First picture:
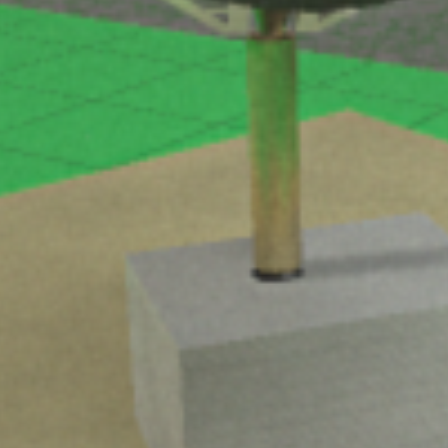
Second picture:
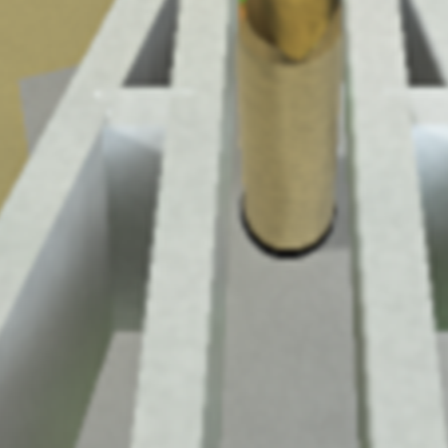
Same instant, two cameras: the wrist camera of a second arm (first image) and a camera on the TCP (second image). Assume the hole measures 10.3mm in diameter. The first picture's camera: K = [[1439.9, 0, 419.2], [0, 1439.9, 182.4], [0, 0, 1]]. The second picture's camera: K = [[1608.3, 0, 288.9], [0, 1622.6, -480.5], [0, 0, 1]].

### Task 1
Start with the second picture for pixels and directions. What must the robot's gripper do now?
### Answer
It's lined up and straight, so push it straight in.
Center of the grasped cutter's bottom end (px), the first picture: [278, 267]
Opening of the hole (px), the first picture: [277, 272]
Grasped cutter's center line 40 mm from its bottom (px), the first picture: [272, 67]
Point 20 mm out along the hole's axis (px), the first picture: [274, 175]
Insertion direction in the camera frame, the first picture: [0.00, 0.94, 0.33]
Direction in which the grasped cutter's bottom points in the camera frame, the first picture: [0.00, 0.94, 0.33]
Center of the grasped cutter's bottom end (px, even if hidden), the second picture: [289, 204]
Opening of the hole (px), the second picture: [288, 209]
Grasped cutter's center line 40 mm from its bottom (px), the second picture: [289, 40]
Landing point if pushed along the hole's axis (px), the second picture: [289, 208]
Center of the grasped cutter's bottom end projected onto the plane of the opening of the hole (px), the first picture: [278, 272]
